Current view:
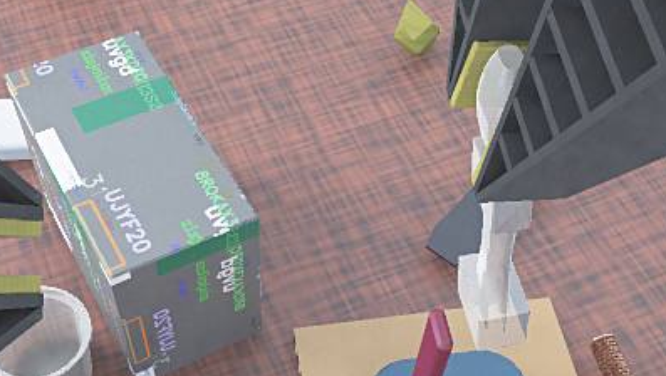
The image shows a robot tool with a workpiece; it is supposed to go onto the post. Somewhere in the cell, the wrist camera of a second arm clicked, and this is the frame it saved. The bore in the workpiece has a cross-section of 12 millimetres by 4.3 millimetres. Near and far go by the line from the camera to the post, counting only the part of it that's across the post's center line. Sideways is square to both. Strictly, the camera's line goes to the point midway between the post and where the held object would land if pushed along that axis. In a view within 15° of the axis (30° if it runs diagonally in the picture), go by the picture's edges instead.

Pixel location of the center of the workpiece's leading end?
(491, 315)

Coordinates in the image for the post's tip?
(441, 327)

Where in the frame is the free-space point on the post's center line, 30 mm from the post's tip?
(463, 256)

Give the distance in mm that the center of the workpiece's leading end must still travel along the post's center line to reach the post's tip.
2 mm

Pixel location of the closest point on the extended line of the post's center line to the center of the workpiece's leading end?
(443, 323)

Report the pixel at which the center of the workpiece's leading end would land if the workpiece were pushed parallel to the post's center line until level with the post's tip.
(489, 319)

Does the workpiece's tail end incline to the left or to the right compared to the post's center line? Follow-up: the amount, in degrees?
10° left

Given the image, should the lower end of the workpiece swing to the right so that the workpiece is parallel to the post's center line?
no

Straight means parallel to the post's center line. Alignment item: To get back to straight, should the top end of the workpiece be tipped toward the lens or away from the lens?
The top end should be tipped 2° toward the lens.

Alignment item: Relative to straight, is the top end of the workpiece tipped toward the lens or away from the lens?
The top end is tipped 2° away from the lens.

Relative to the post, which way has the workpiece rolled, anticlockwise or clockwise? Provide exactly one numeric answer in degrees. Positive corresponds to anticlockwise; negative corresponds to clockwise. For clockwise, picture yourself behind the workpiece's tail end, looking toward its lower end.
0

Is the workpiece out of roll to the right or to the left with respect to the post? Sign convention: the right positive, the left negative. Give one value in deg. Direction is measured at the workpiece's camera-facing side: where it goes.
0

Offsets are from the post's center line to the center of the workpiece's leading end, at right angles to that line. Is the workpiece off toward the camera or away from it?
away

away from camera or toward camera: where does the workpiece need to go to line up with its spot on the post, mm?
toward camera, 7 mm

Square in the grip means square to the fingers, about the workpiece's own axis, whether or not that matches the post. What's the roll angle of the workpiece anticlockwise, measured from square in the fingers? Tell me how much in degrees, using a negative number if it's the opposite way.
+1

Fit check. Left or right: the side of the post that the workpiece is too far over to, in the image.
Right

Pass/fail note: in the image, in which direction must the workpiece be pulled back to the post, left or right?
Left
